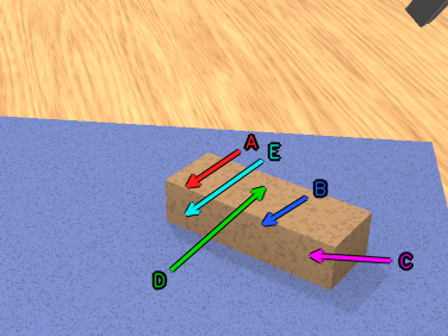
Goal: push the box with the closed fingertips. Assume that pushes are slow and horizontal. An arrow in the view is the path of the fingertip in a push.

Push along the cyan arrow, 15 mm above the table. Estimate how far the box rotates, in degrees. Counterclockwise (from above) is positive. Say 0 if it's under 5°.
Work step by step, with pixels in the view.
The push goes from (261, 161) to (187, 213).
In the view, it goes mostly left.
The center of mass is at (265, 216).
The push's line passes above the center of mass.
Pushing left, above the center of mass, turns it counterclockwise.
Answer: 47
